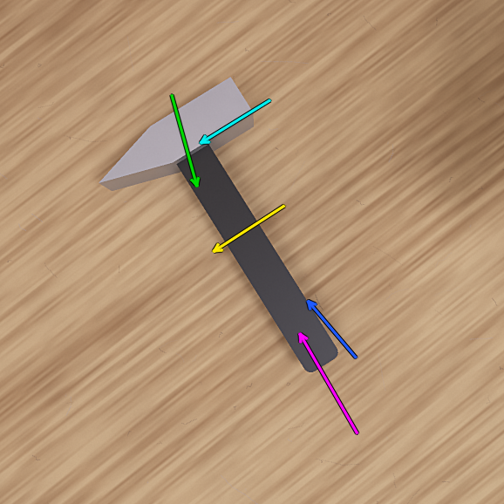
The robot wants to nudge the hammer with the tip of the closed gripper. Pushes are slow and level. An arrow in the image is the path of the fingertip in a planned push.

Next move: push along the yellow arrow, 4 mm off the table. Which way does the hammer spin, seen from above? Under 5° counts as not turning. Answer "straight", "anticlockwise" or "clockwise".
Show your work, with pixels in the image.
The push goes from [283, 206] to [214, 251].
In the image, it goes mostly left.
The center of mass is at [194, 147]. Projected to the push's height, it's at [195, 151].
The push's line passes below the center of mass.
Pushing left, below the center of mass, turns it clockwise.
Answer: clockwise
